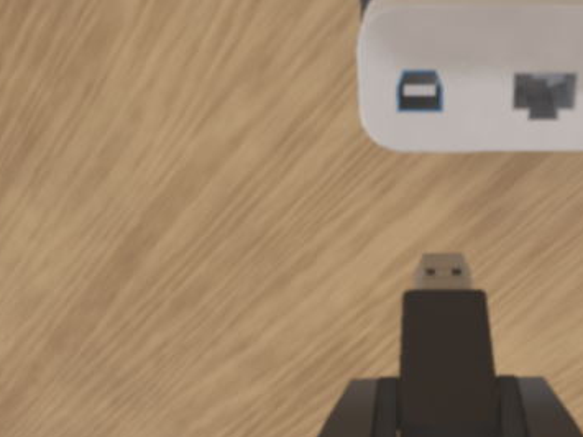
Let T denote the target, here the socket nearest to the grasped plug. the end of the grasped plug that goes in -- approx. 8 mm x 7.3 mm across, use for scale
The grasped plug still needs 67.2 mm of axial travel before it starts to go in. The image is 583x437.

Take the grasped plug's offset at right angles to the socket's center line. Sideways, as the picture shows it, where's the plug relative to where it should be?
Too far right

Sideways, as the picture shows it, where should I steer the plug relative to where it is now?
Further left

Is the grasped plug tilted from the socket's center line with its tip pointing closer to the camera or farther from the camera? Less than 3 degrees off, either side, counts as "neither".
neither

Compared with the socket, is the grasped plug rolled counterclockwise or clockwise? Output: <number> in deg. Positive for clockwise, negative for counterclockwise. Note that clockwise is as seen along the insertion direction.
0

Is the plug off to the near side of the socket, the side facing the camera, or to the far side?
far
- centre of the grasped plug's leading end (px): (442, 274)
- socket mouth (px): (419, 91)
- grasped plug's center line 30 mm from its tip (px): (447, 402)
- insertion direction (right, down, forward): [-0.02, -0.48, 0.88]
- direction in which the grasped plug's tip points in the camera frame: [-0.02, -0.48, 0.88]
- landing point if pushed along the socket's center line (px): (437, 117)
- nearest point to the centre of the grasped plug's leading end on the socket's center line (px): (417, 239)
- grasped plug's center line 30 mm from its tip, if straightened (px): (447, 402)
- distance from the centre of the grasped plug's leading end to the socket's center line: 6.7 mm
